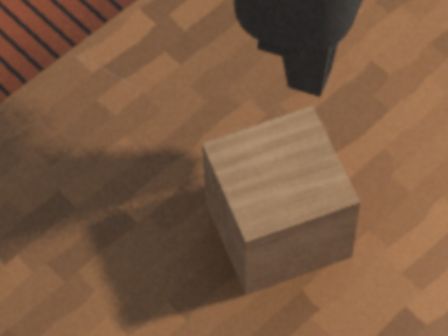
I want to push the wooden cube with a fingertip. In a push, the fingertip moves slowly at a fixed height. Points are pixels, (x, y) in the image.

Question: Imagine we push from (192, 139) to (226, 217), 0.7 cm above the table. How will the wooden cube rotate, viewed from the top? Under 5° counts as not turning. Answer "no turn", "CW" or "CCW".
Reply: CCW
